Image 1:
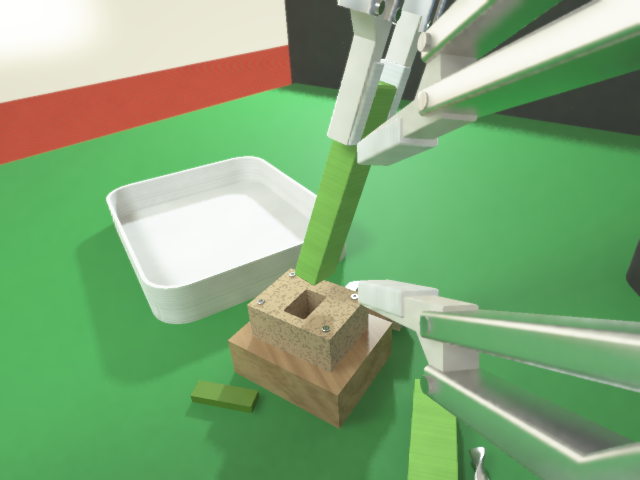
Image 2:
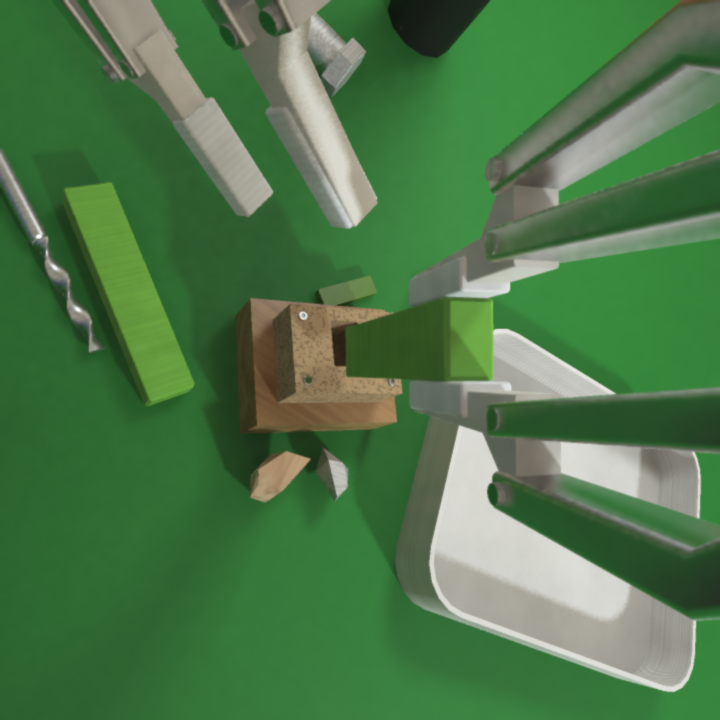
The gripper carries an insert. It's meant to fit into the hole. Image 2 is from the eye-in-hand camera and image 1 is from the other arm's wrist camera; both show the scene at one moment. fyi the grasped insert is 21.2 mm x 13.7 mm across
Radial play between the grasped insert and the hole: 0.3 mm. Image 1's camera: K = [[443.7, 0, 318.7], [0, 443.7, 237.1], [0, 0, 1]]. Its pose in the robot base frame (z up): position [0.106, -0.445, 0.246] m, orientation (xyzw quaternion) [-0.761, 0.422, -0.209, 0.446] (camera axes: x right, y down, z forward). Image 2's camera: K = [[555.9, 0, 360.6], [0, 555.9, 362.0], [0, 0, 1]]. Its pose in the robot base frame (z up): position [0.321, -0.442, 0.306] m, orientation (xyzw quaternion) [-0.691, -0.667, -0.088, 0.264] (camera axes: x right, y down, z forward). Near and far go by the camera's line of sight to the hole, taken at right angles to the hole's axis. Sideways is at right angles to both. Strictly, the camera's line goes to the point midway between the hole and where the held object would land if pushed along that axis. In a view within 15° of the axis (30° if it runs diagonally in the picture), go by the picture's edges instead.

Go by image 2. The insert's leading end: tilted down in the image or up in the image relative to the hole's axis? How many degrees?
5° up
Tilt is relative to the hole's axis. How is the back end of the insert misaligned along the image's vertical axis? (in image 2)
Tilted down
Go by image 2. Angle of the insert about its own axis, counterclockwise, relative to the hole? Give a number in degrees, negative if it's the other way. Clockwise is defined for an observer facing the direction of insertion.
0
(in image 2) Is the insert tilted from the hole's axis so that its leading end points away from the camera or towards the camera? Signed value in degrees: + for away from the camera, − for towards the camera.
18
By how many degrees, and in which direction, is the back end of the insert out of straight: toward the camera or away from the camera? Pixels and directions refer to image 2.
18°, toward the camera
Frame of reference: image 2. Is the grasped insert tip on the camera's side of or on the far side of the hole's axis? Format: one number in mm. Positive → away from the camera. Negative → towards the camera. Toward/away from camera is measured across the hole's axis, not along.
-5.2
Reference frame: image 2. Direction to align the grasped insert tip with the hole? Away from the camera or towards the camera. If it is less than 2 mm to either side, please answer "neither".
away
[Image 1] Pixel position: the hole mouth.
(305, 303)
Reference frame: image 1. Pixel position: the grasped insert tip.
(314, 274)
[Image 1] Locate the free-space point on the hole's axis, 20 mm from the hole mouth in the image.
(302, 273)
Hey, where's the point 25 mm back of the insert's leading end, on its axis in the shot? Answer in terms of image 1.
(327, 234)
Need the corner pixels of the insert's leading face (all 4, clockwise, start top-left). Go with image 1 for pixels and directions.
(295, 275), (315, 264), (332, 274), (313, 286)
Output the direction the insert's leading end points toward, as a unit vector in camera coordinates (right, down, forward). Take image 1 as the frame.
[-0.26, 0.86, 0.44]
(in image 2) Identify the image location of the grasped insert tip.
(360, 352)
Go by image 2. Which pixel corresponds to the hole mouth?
(346, 343)
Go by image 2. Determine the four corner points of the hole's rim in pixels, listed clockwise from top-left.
(330, 319), (358, 321), (362, 367), (334, 366)
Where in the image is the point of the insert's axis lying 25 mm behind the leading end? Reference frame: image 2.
(378, 350)
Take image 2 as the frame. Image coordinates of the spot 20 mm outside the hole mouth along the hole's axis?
(367, 330)
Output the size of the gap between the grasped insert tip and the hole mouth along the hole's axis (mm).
14.8
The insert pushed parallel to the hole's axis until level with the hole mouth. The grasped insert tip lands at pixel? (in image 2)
(345, 360)
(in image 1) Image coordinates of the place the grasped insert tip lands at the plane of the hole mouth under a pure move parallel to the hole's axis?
(316, 296)
